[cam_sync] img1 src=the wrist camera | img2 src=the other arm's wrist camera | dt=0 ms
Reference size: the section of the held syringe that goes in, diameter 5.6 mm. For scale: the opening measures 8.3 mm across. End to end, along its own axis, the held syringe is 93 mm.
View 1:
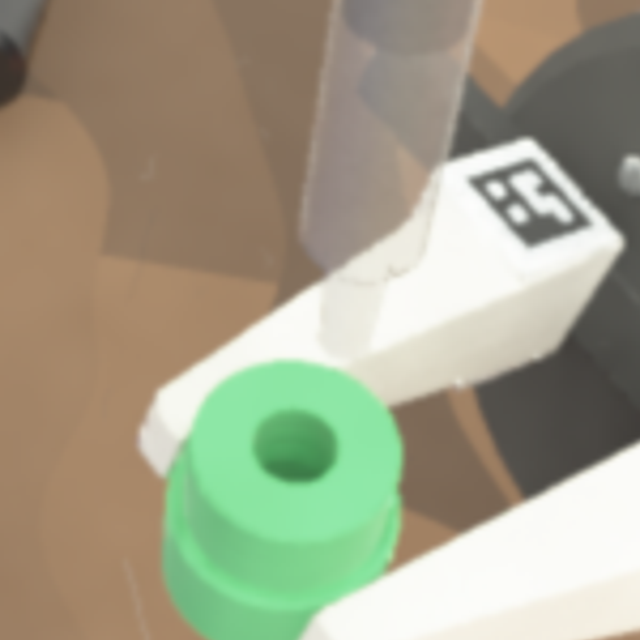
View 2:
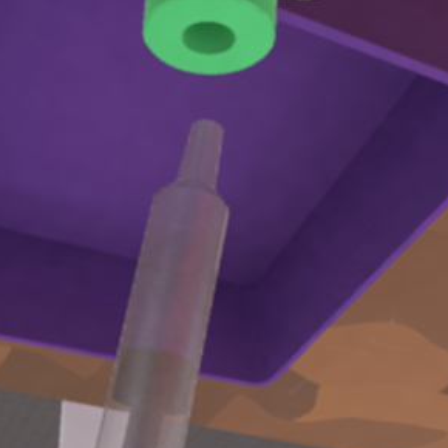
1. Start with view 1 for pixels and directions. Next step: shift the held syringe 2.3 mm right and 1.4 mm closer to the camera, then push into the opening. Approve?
No. That move goes the wrong way. Tilt the held syringe's tail end 9.5 deg closer to the camera, pivoting on its tip. Shift the held syringe 2.3 mm left and 1.4 mm closer to the camera. Then push it straight in.
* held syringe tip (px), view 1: (343, 341)
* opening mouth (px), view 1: (295, 446)
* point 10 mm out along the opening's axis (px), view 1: (306, 389)
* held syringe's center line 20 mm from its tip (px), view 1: (376, 168)
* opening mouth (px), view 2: (208, 38)
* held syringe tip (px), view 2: (207, 129)
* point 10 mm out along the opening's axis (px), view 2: (204, 97)
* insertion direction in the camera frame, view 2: [0.07, -0.97, 0.22]
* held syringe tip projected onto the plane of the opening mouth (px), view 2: (213, 28)
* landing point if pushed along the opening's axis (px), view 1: (322, 438)
